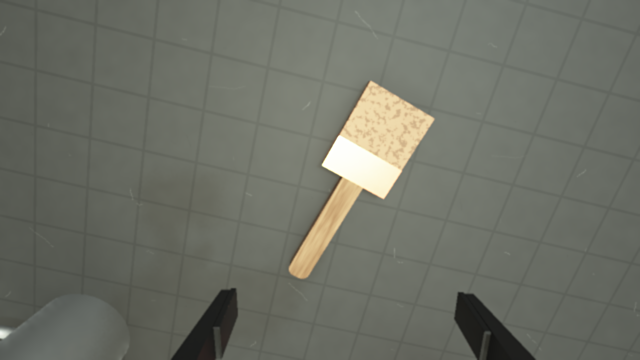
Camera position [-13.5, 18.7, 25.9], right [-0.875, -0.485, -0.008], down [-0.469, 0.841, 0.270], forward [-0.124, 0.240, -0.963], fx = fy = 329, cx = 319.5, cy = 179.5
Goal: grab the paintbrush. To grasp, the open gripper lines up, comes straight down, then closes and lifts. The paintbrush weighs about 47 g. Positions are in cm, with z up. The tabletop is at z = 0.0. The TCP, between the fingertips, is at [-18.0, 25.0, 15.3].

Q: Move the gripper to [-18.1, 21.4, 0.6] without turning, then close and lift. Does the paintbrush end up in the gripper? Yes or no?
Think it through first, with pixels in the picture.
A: Open fingertips: [305, 149] and [409, 151]
Their height above the table: 0.6 cm
Way in: a finger hits the paintbrush at [414, 145].
Answer: No

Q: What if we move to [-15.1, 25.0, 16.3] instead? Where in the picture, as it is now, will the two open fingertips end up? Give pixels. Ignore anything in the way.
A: [151, 281] and [393, 285]

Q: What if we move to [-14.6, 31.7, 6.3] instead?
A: [182, 270] and [302, 272]

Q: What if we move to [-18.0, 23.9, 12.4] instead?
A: [263, 242] and [443, 245]

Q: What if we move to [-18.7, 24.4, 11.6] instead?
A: [275, 250] and [443, 253]
